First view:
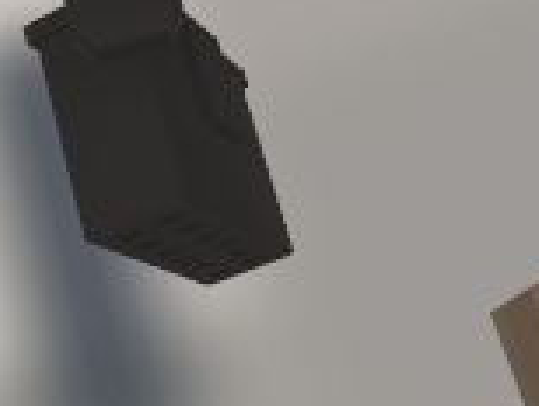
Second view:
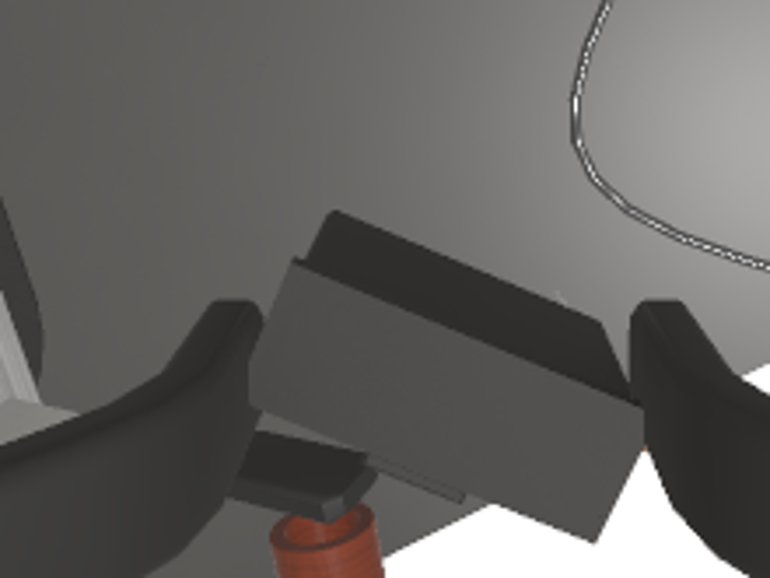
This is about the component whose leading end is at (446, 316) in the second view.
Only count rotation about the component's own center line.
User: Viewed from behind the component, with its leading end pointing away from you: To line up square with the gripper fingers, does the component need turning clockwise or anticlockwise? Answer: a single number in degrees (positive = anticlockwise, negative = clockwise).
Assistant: 23
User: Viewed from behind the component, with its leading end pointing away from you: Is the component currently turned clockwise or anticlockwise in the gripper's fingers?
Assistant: Clockwise
